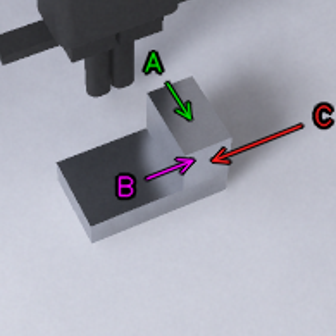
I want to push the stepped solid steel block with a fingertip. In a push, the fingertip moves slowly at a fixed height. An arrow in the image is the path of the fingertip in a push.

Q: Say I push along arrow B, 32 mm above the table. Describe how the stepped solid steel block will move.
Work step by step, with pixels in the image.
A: The push goes from [146, 178] to [192, 160].
In the image, it goes mostly right.
The center of mass is at [159, 159]. Projected to the push's height, it's at [159, 140].
The push's line passes below the center of mass.
Pushing right, below the center of mass, turns it counterclockwise.
Answer: It slides, and turns counterclockwise by about 25° (seen from above).
